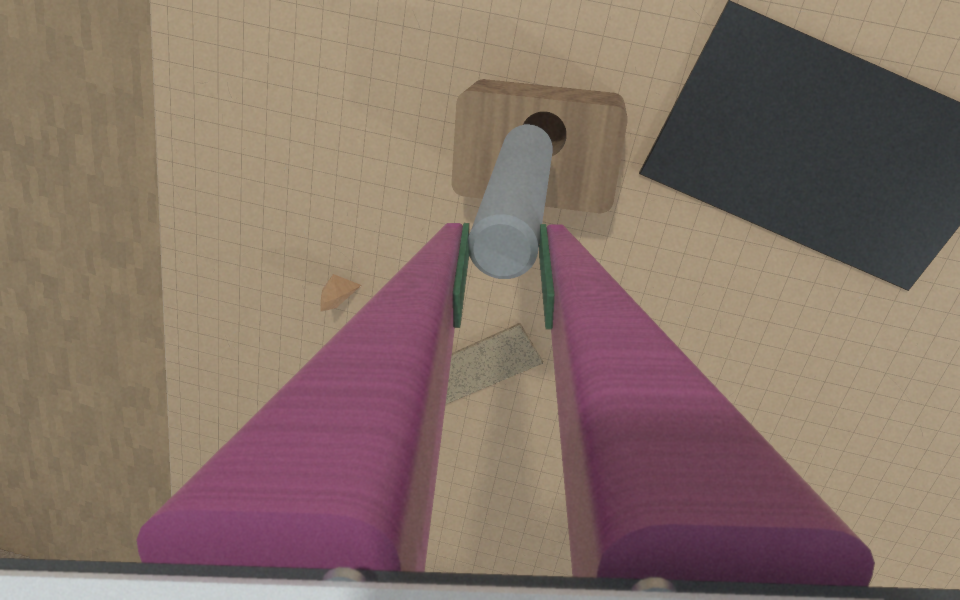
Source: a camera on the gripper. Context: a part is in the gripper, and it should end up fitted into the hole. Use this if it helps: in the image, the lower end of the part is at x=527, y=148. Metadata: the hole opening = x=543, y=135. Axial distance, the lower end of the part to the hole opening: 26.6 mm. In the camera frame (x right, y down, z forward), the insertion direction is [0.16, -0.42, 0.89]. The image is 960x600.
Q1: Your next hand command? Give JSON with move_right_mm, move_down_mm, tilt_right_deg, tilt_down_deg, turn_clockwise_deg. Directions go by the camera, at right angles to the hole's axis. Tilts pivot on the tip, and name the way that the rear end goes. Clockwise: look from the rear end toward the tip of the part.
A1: {"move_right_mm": 4.1, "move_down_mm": 0.2, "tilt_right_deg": -1, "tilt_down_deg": -4, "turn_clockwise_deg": 0}
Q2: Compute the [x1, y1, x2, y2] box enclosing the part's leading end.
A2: [508, 128, 547, 167]
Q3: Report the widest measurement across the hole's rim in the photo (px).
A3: 47
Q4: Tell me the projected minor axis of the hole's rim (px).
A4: 46
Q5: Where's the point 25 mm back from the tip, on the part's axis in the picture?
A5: x=522, y=168
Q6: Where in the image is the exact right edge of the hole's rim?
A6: x=566, y=135
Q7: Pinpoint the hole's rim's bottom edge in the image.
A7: x=542, y=158
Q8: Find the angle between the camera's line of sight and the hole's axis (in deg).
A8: 12
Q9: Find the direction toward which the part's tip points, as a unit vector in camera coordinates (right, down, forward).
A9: [0.14, -0.49, 0.86]
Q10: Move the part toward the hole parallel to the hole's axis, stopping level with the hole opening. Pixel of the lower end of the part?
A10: x=533, y=134
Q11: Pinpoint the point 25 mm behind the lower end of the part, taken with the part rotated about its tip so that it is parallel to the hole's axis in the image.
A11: x=521, y=163
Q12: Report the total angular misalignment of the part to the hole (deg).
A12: 4
